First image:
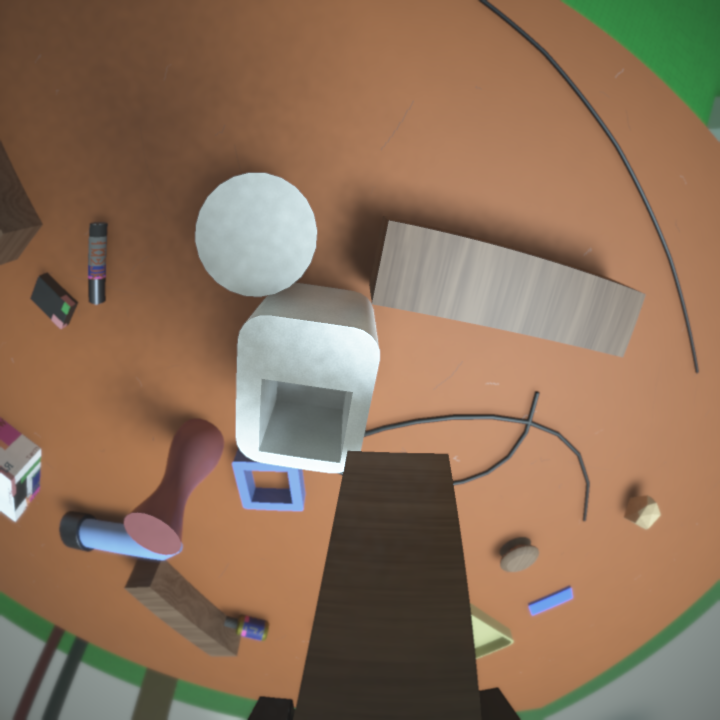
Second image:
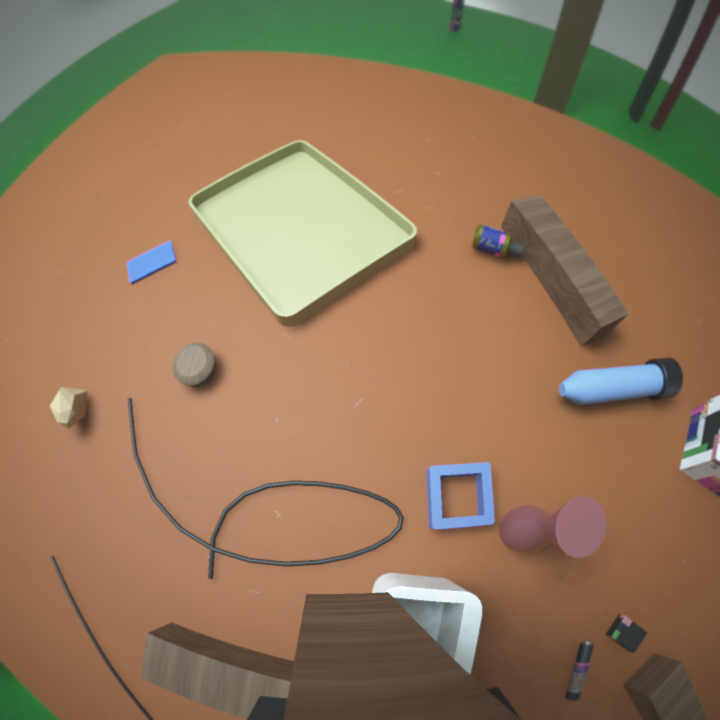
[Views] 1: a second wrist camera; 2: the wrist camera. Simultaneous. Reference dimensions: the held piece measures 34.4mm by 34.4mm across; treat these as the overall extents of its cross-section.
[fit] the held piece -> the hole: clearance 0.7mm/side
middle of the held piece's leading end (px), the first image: (396, 490)

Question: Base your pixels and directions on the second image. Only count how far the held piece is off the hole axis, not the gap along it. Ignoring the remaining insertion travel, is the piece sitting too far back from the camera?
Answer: No.

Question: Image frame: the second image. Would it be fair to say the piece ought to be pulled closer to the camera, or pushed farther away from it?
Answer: pushed

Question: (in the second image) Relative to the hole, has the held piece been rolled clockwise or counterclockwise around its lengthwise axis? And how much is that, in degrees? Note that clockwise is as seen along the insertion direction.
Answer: 10° counterclockwise

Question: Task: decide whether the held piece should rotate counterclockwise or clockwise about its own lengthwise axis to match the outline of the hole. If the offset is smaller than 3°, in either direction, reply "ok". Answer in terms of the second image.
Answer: clockwise
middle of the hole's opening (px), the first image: (302, 423)

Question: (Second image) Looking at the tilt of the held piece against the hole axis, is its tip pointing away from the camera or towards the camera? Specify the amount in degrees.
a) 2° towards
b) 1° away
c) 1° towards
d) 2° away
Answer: a
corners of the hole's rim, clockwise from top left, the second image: (393, 597), (464, 603), (452, 666), (382, 661)
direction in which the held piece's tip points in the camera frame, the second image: [-0.10, 0.38, 0.92]
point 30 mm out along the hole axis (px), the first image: (292, 471)

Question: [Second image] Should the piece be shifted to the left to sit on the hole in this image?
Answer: No
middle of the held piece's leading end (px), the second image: (348, 630)
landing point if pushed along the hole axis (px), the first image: (390, 444)
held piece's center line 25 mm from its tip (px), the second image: (353, 649)
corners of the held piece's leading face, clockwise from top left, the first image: (347, 450), (448, 453), (438, 522), (350, 520)
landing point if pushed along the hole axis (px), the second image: (350, 616)
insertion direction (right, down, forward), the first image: [-0.01, -0.41, 0.91]
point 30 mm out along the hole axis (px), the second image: (434, 651)
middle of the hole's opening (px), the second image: (423, 633)

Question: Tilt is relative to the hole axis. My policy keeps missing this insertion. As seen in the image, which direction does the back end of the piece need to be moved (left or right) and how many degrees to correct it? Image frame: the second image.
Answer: Left, 5 degrees

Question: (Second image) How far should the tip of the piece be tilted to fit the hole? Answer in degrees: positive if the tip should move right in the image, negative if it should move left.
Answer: +5°

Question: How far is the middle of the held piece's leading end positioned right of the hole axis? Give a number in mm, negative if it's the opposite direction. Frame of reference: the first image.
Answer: 36.4

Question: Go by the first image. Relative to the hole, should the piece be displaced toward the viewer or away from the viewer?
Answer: Toward the viewer

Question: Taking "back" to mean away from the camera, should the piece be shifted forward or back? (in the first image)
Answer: forward
